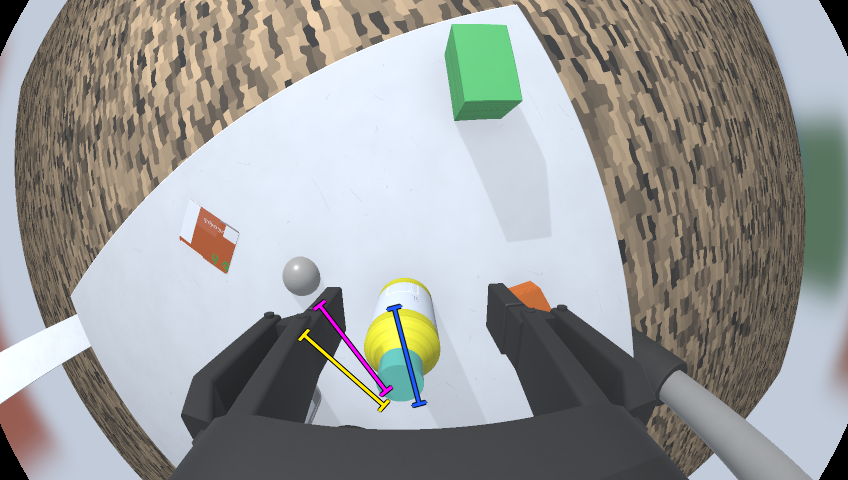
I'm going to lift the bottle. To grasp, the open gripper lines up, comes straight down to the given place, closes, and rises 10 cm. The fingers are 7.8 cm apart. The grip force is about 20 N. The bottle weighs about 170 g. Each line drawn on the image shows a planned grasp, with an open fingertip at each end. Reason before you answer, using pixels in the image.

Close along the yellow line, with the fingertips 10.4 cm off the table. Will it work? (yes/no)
Open fingertips: [304, 335] and [383, 405]
Way in: clear.
Between the pads: nothing. They close 0.9 cm to the side of it.
Answer: no
